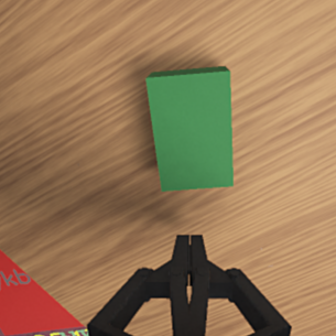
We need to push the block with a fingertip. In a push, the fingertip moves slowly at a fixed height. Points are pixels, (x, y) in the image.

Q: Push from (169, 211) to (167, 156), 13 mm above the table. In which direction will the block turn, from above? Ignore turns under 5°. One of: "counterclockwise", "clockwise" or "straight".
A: clockwise
